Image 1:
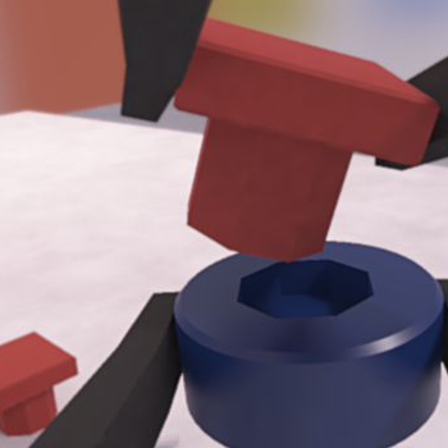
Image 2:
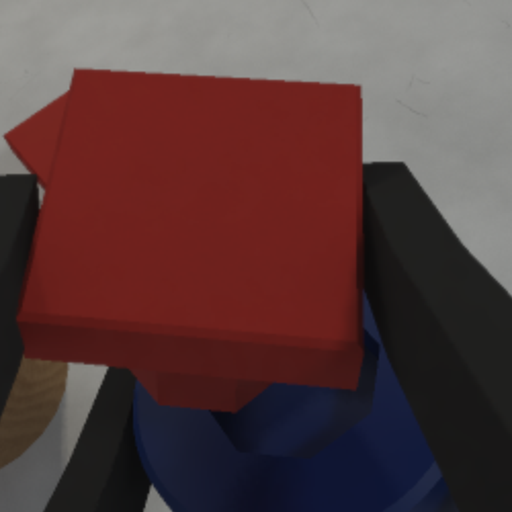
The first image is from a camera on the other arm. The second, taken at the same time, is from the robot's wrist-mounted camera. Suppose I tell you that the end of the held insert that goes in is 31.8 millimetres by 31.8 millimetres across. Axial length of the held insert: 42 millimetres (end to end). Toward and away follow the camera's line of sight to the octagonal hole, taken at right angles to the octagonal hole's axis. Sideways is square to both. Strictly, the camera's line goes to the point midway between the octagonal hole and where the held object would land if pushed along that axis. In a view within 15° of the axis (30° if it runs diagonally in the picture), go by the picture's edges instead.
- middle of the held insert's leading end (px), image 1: x=253, y=227
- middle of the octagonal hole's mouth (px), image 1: x=304, y=286
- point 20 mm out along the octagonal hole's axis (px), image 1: x=300, y=208
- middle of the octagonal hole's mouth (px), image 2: x=289, y=372
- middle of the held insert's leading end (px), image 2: x=205, y=325
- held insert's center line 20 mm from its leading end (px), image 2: x=203, y=266
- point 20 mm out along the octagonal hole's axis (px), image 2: x=258, y=313
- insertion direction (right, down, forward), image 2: [0.35, 0.70, 0.62]
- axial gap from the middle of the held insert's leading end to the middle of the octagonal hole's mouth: 16.1 mm
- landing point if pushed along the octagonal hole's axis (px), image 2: x=232, y=371
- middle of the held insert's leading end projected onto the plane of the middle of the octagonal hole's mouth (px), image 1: x=258, y=289
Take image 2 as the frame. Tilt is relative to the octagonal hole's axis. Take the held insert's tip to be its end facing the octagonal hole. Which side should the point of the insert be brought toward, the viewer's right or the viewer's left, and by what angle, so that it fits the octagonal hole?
The viewer's right, 14°
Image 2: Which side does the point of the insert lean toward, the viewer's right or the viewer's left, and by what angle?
The viewer's left, 14°
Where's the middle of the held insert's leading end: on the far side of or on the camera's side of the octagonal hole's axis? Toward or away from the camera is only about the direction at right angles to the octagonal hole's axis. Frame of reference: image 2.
far side
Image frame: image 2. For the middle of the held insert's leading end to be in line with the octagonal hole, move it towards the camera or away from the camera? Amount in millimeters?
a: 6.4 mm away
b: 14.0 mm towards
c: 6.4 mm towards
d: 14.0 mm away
c
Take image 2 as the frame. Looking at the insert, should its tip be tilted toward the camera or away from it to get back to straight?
toward
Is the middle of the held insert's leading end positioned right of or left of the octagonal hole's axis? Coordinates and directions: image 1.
left
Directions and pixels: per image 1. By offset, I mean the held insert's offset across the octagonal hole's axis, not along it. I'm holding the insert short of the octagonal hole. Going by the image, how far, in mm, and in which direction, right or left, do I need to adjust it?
11.3 mm, right
